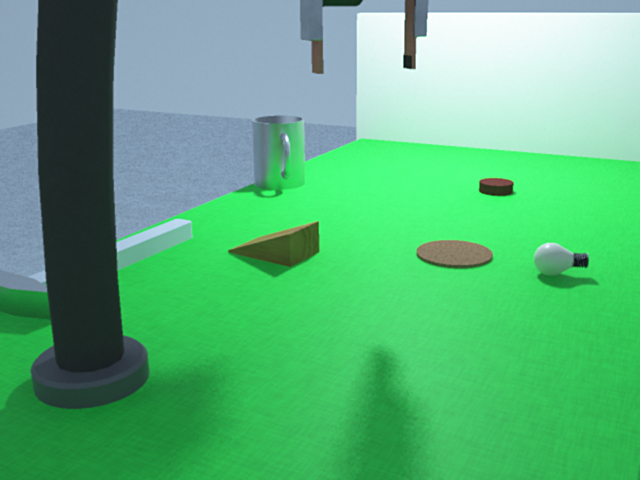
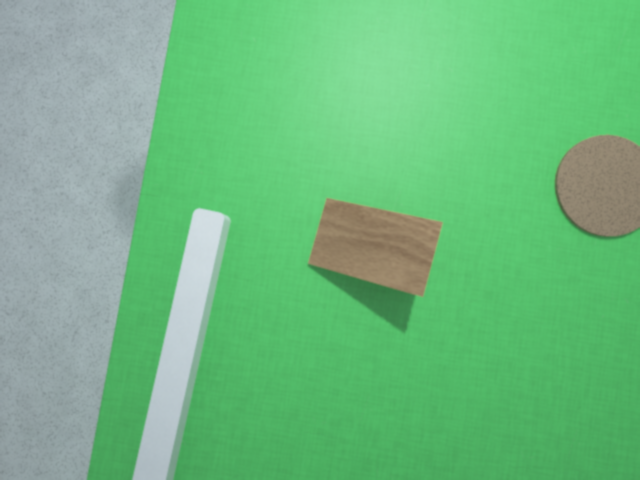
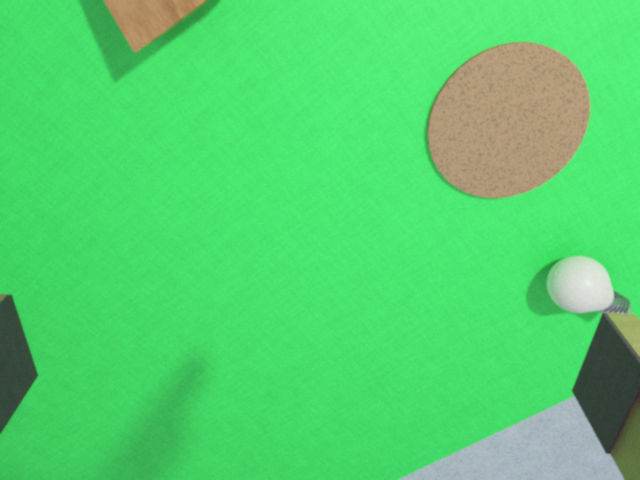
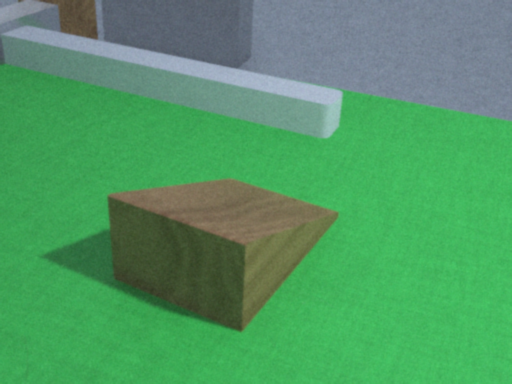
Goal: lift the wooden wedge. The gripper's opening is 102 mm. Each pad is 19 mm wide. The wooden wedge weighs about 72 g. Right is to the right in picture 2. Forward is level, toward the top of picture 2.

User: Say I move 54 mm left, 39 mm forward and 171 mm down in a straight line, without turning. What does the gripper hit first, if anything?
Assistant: Nothing
